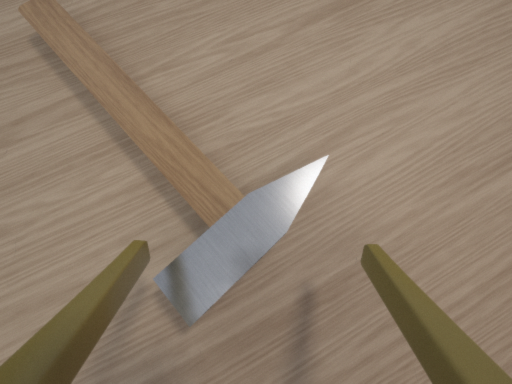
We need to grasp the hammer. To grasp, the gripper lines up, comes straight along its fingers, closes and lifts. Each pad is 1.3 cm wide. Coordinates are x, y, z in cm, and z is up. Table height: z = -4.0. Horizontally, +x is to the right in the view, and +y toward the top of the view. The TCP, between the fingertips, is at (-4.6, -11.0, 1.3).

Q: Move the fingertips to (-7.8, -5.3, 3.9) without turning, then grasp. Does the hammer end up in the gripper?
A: No

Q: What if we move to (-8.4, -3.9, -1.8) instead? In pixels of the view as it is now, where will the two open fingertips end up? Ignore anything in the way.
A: (126, 146) and (273, 148)

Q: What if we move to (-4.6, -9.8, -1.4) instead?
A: (170, 233) and (340, 235)

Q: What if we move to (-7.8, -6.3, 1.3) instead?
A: (99, 158) and (288, 161)

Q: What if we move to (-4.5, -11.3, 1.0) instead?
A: (152, 257) and (362, 261)
